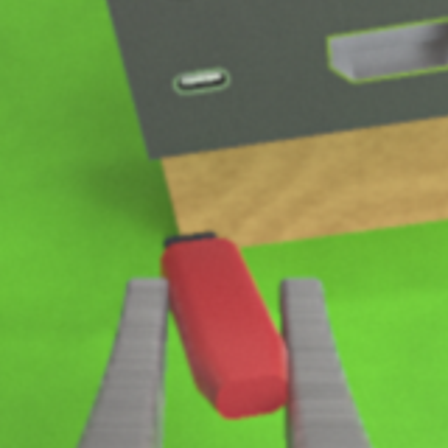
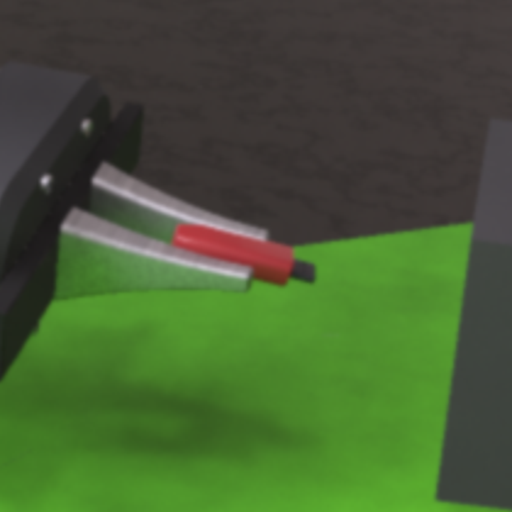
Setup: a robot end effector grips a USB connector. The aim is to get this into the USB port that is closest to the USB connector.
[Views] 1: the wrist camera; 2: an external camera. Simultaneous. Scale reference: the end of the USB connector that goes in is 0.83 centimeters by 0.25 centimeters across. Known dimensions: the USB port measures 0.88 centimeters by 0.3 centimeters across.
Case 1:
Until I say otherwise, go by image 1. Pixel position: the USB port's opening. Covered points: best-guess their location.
(201, 81)

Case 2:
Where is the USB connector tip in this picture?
(189, 240)

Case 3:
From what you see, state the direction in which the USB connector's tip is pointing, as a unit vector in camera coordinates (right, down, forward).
[-0.22, -0.56, 0.80]

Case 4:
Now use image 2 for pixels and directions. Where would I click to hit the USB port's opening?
(464, 300)

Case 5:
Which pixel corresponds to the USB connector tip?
(314, 273)

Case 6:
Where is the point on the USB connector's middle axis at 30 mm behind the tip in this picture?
(205, 246)

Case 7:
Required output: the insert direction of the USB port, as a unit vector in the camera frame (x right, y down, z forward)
[0.99, 0.14, 0.05]

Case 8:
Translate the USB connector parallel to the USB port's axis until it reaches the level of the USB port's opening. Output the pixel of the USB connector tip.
(465, 293)

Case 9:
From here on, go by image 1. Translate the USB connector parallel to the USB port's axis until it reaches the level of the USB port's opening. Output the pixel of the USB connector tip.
(186, 79)

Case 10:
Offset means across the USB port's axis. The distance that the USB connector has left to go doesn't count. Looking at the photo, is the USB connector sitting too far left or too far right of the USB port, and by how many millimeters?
Too far left, 3 mm

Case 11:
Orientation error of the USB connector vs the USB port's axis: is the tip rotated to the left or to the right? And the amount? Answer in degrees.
left, 10.6 degrees

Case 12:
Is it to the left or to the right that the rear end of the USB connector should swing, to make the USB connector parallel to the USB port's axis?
left

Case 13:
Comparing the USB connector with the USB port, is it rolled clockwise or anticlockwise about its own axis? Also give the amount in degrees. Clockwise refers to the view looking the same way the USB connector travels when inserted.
clockwise, 9.2 degrees

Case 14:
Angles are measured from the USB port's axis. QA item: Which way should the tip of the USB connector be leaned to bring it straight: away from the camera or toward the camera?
The tip should be leaned 14.2° toward the camera.

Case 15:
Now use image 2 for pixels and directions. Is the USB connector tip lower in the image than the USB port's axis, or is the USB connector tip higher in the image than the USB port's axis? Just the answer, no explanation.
higher

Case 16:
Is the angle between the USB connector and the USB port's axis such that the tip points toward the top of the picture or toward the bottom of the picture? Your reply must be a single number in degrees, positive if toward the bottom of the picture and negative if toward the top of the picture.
6.6

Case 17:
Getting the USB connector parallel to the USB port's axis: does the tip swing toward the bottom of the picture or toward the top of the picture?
up
